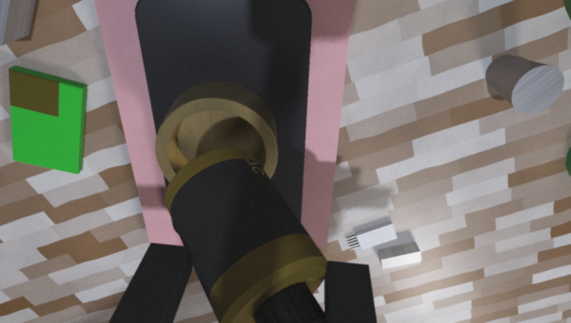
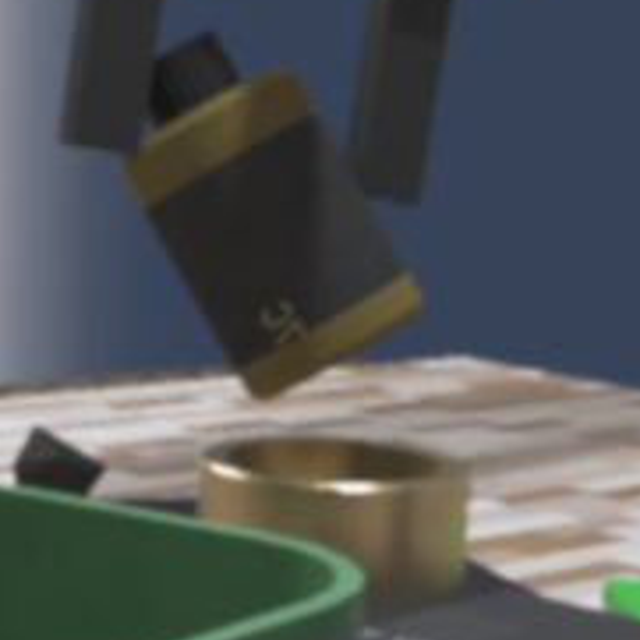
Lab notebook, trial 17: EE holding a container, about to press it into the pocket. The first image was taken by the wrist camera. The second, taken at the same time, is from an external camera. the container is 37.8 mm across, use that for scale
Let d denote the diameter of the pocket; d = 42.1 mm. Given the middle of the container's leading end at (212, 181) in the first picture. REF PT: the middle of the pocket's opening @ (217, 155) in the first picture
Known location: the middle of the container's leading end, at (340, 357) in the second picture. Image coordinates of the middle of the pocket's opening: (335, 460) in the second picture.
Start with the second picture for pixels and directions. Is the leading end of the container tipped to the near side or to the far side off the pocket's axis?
Near side
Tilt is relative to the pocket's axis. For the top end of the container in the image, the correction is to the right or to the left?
right
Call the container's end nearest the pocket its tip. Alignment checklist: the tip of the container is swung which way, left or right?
right
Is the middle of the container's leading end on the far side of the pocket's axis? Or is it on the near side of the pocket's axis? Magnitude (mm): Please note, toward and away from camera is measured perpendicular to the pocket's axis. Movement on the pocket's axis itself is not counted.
0.2 mm to the far side
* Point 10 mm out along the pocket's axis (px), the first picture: (214, 167)
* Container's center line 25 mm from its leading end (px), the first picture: (240, 231)
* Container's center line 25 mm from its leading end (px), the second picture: (275, 242)
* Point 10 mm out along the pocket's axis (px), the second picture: (338, 408)
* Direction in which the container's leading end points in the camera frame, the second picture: [0.49, 0.86, 0.13]
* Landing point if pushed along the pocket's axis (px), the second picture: (335, 459)
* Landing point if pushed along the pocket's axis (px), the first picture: (217, 156)
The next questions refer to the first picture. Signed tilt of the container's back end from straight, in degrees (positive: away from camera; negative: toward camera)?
+10°
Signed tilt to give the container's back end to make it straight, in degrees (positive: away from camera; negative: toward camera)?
-10°
